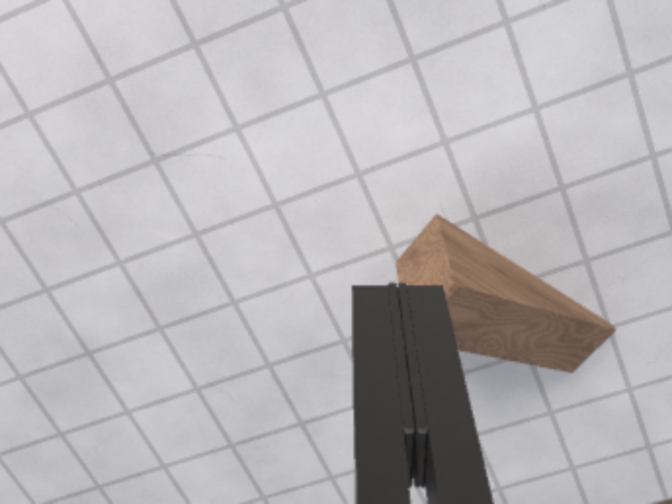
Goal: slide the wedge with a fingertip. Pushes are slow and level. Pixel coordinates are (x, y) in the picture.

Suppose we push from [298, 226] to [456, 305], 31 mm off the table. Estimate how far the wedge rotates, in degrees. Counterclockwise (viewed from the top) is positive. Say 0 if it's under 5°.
0
